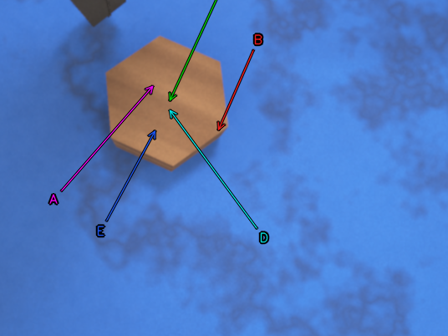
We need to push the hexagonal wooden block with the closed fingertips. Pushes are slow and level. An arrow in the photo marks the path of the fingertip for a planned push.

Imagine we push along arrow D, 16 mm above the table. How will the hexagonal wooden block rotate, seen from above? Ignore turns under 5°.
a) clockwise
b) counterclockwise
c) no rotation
c
